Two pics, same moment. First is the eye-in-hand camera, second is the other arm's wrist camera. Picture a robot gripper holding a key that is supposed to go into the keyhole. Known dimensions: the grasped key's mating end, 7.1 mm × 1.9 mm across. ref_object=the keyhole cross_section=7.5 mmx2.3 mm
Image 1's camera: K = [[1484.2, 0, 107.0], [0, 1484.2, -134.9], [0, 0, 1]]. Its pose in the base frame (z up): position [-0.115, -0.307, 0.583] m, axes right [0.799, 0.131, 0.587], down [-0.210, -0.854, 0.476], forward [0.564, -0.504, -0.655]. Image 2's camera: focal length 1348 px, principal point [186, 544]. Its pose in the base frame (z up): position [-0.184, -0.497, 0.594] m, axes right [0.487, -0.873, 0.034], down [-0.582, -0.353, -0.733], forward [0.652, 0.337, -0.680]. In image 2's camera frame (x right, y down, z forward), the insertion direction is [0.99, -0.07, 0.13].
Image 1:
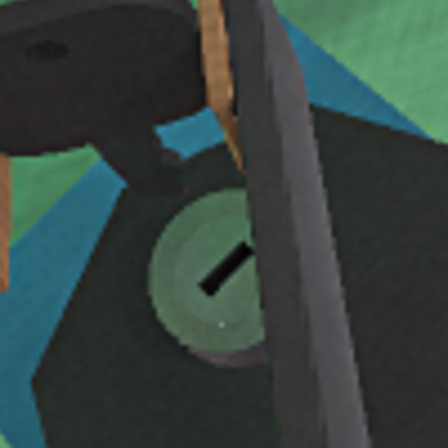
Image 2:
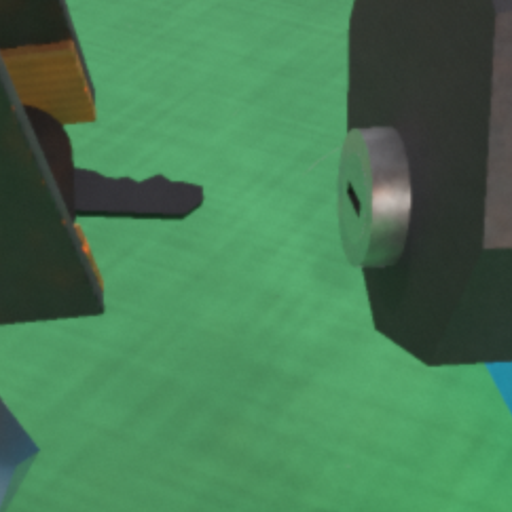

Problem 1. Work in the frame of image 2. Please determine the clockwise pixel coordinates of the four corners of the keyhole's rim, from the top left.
[349, 179], [361, 204], [359, 218], [347, 193]

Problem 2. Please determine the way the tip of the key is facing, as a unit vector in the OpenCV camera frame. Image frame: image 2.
[0.98, -0.01, 0.19]

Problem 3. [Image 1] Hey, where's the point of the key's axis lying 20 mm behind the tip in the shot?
[114, 118]

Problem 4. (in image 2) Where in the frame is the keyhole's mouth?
[354, 198]

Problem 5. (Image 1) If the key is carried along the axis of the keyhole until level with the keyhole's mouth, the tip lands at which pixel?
[240, 259]

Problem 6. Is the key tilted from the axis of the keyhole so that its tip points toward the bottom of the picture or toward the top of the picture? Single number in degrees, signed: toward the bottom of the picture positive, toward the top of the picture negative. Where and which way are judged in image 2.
+5

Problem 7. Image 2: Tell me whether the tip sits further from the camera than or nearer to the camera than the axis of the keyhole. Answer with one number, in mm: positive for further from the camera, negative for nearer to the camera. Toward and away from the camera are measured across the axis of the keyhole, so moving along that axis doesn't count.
+1.5

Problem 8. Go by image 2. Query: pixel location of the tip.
[202, 195]

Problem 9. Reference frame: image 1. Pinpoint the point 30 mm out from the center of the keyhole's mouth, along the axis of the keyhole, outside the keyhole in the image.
[132, 168]

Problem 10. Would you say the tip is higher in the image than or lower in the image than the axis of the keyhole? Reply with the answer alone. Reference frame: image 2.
higher

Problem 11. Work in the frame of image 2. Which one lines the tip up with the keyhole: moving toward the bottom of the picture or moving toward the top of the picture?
down

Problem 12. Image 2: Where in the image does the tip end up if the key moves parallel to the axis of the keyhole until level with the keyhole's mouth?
[351, 189]

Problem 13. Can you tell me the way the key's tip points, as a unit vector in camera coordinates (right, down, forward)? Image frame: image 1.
[0.33, 0.51, 0.80]

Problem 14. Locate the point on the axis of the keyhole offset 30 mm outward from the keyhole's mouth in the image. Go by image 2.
[149, 207]

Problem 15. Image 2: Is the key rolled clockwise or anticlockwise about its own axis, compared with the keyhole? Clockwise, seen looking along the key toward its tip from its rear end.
clockwise

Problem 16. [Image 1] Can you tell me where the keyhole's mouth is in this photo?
[226, 268]

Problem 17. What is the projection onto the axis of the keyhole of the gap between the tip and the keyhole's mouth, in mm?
22.1

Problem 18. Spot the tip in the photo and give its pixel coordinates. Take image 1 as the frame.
[174, 187]

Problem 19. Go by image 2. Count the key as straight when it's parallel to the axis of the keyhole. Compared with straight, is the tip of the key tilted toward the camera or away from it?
The tip is tilted 2° away from the camera.

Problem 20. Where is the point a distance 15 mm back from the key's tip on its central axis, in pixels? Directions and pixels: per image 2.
[98, 191]
